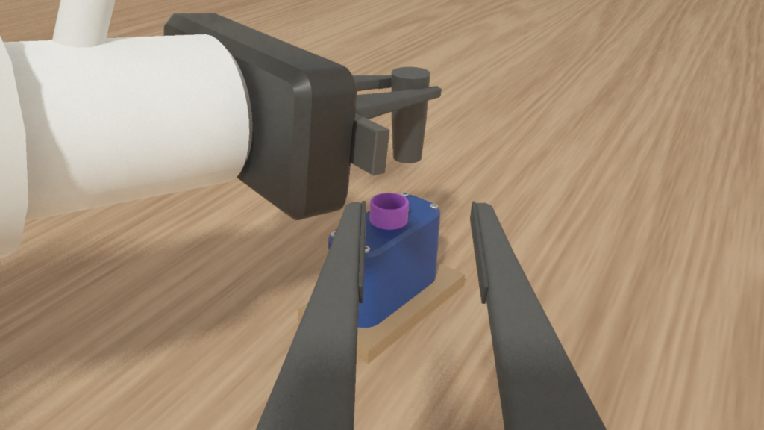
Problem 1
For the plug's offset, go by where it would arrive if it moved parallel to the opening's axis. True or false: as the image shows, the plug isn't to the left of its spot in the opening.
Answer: True

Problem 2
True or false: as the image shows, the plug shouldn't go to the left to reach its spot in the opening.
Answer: False

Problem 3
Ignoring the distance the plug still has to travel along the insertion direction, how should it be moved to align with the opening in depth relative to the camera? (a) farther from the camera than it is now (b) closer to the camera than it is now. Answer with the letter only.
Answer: a

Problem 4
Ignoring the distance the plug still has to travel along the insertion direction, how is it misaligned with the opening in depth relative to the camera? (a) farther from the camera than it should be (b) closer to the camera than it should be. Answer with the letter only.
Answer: b
